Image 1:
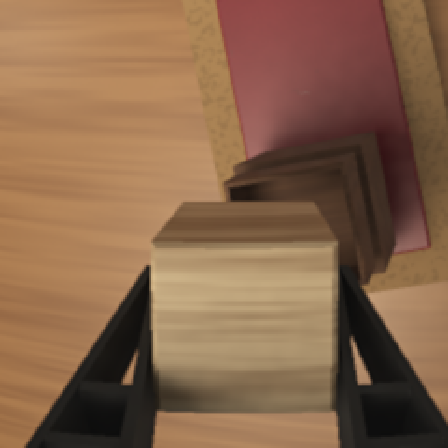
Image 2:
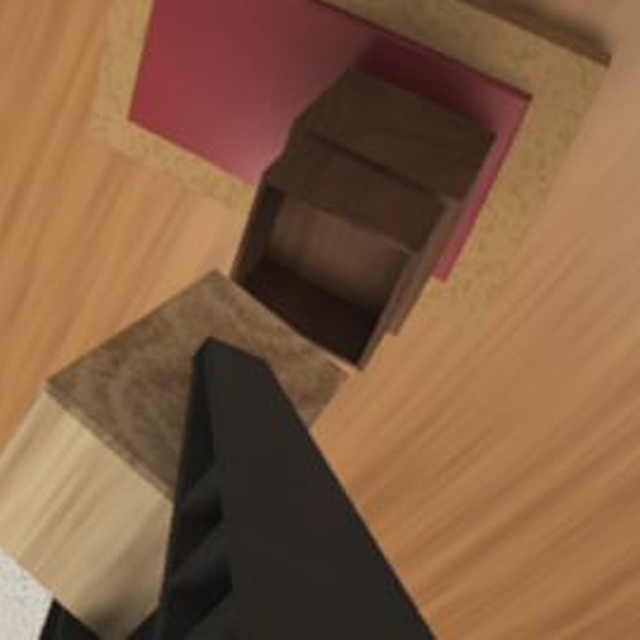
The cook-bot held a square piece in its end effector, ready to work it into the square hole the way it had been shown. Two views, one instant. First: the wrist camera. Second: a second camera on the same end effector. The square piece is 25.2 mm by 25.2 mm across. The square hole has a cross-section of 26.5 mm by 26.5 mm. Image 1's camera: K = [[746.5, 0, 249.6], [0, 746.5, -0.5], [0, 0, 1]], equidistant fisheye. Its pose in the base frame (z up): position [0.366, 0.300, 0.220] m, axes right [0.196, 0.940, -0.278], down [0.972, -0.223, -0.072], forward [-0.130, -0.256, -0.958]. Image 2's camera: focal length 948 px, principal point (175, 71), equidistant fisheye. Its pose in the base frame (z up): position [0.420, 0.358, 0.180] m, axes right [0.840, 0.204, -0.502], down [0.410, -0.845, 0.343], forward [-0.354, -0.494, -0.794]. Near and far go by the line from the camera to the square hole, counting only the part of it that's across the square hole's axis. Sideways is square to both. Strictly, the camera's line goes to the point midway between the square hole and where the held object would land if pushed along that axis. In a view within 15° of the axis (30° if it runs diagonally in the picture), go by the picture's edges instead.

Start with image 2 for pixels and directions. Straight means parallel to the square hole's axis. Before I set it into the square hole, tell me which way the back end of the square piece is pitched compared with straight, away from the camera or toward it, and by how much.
Toward the camera by 15.5°
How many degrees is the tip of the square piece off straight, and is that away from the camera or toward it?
15.5°, away from the camera
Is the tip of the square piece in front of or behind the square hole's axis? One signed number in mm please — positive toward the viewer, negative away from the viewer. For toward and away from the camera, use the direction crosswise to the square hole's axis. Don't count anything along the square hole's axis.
-3.2
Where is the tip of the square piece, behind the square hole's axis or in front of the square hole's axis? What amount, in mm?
behind, 3.2 mm
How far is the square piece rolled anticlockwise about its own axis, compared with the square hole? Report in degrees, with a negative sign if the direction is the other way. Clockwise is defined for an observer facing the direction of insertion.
-10.8
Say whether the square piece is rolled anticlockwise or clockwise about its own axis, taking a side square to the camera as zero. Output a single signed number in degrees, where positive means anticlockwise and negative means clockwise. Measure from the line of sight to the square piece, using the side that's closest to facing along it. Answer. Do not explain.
6.8
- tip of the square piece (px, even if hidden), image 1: (248, 264)
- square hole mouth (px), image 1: (294, 234)
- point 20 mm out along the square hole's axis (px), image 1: (271, 256)
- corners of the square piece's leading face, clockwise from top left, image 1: (187, 204), (309, 204), (309, 320), (189, 320)
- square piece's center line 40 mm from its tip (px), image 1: (245, 320)
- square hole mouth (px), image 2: (313, 278)
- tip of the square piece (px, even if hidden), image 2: (238, 377)
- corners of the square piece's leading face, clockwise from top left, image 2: (218, 272), (344, 373), (257, 475), (142, 379)
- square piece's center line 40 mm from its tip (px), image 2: (106, 501)
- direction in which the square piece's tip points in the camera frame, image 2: [0.44, -0.09, 0.89]
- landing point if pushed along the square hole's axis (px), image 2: (306, 290)
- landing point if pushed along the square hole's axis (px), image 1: (280, 234)
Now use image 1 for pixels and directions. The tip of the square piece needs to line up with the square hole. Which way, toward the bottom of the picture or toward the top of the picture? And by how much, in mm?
up, 0.3 mm
